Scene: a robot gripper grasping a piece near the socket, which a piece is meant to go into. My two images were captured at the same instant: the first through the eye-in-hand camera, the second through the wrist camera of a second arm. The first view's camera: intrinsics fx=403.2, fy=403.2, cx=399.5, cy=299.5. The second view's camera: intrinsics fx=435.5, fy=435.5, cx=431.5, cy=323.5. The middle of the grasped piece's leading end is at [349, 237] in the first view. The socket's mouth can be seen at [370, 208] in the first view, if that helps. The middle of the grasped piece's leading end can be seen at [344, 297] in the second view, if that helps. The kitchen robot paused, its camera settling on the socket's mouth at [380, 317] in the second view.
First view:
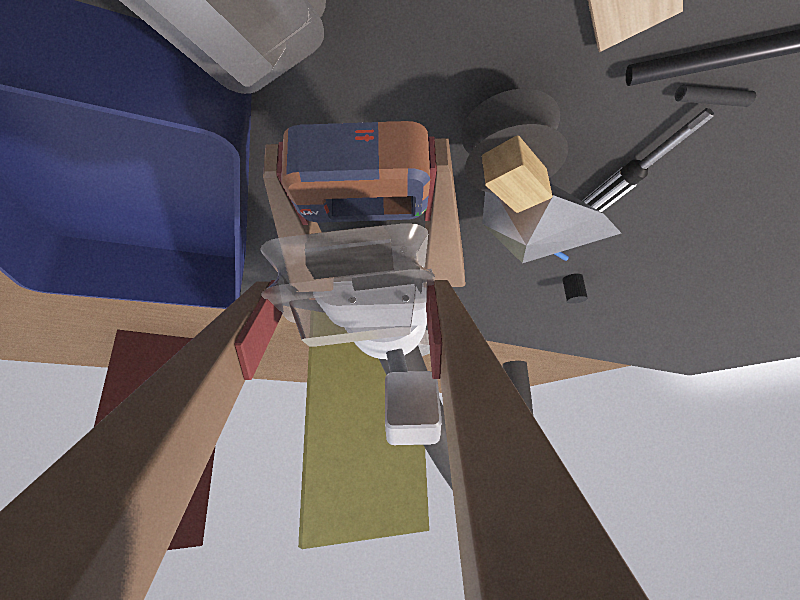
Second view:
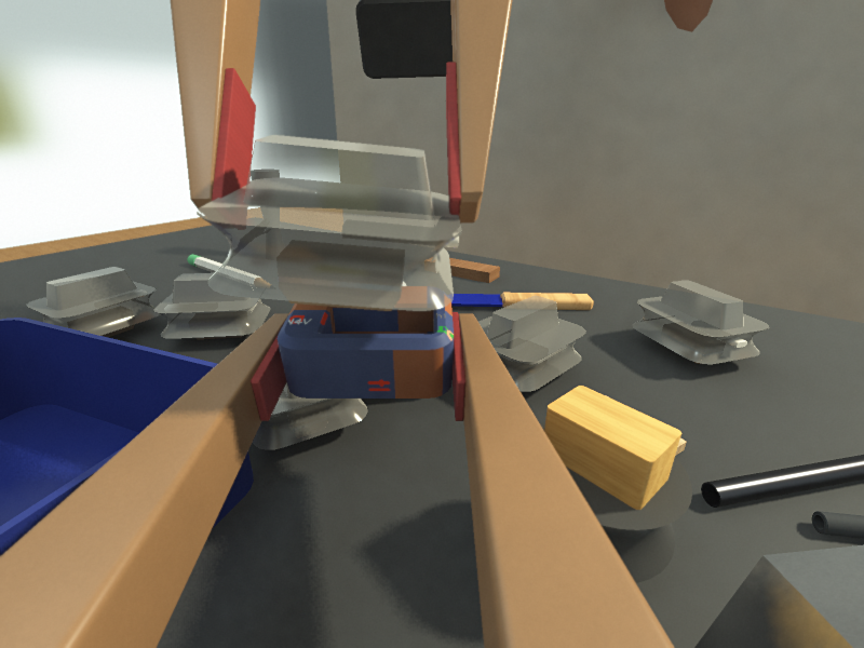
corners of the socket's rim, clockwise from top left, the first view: [324, 200], [413, 197], [412, 216], [331, 218]
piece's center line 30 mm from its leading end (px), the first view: [355, 310]
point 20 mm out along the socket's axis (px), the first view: [371, 257]
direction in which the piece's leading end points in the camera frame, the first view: [-0.12, -0.95, 0.30]
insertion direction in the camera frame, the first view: [-0.03, -0.97, 0.24]
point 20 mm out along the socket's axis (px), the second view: [375, 256]
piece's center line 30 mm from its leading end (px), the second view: [344, 188]
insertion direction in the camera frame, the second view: [0.00, 0.85, 0.53]
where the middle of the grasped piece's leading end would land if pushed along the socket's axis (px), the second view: [348, 325]
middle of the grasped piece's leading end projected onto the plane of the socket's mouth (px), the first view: [349, 214]
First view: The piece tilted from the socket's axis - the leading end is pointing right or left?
left
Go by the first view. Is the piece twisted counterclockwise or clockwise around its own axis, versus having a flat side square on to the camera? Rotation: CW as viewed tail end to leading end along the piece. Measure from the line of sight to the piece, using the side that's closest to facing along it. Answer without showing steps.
counterclockwise
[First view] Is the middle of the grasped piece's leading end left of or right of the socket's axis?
left
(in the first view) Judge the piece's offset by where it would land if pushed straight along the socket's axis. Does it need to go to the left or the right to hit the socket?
right
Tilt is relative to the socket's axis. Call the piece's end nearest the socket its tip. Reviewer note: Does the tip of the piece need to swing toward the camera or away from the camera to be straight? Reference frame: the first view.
The tip needs to swing 4° toward the camera.
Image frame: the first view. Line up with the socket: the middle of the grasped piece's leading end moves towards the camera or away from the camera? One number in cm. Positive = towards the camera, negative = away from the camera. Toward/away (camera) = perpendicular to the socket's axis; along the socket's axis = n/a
0.54
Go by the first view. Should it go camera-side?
Yes.
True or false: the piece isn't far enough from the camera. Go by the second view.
True
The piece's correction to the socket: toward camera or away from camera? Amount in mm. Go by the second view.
Away from camera, 2.9 mm.
